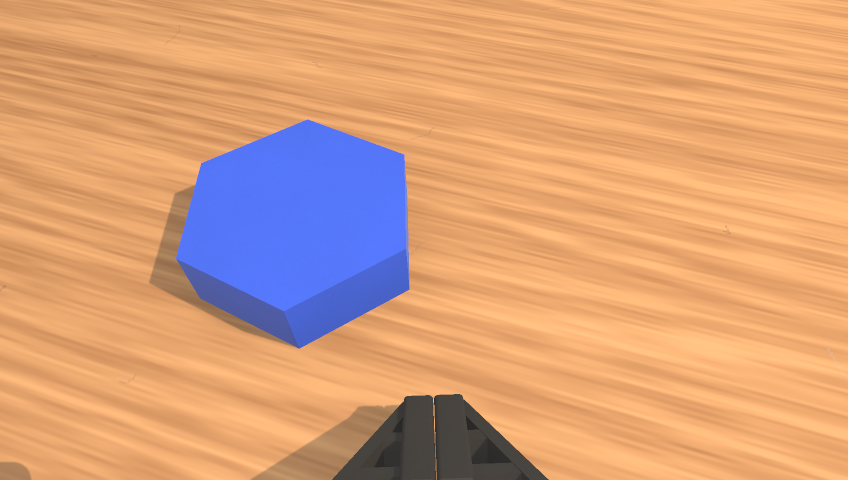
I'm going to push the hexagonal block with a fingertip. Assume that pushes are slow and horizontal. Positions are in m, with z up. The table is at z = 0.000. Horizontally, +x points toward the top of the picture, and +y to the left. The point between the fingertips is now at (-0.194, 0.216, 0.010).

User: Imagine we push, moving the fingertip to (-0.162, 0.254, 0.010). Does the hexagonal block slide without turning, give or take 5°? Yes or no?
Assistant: No

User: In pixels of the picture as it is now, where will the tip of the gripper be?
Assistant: (284, 301)

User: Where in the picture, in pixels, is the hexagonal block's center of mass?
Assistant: (303, 225)

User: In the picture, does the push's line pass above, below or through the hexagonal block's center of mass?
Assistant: Below it
